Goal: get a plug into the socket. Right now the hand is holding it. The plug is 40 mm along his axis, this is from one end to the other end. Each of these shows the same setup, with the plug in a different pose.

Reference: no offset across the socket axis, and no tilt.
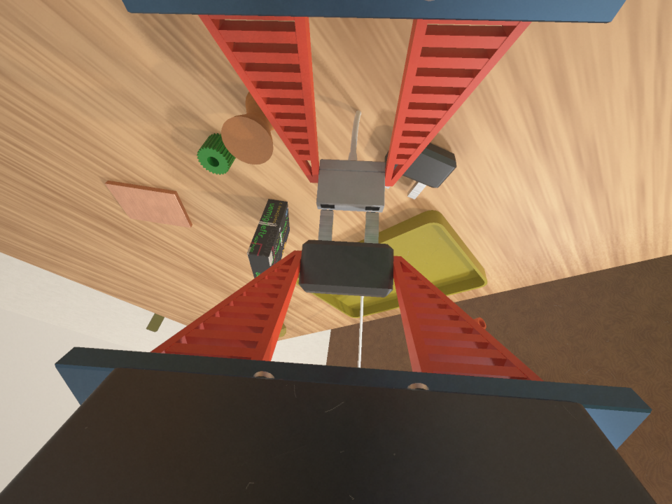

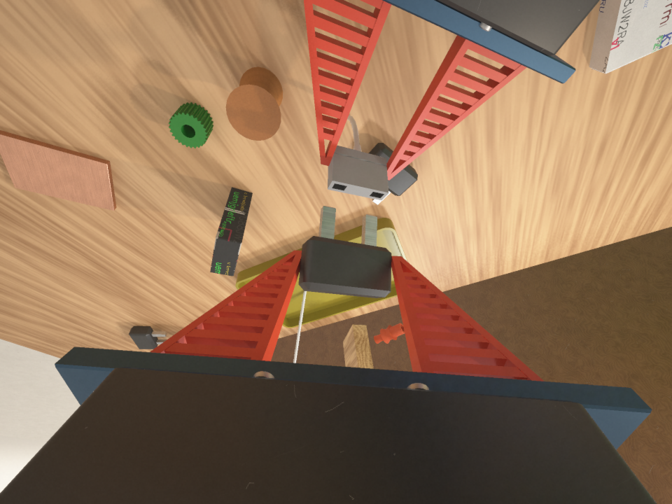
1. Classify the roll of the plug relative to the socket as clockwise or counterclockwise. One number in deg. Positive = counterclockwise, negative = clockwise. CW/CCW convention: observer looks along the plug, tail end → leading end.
-1
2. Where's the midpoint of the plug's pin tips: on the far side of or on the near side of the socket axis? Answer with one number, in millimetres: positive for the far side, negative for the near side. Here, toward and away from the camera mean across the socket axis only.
-8.5

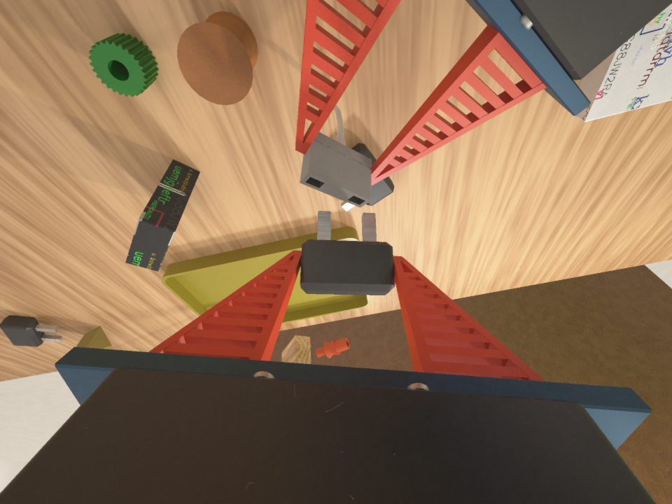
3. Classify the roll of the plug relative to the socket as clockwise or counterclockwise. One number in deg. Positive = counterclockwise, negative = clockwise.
29
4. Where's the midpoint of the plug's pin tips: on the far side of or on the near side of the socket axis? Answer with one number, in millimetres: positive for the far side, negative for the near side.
16.4

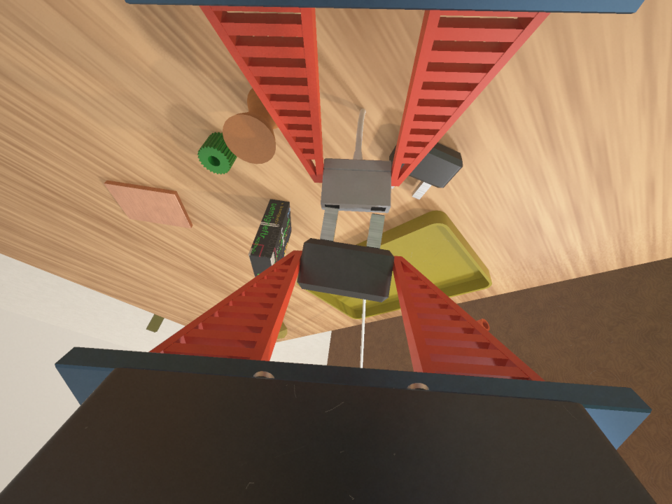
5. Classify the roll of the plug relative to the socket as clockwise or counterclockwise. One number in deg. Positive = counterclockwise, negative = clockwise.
0
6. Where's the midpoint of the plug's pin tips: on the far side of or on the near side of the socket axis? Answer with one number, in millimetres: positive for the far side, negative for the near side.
-0.1

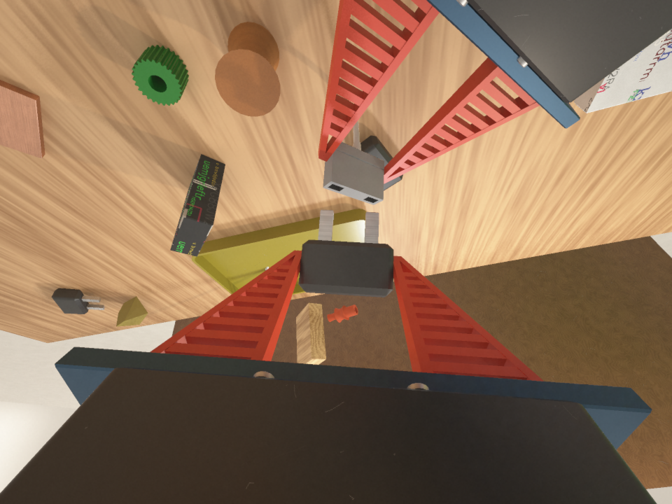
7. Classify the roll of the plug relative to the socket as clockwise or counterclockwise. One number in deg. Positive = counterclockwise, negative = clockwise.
33
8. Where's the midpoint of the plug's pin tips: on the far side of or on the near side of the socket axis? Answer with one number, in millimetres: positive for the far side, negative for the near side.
-4.2
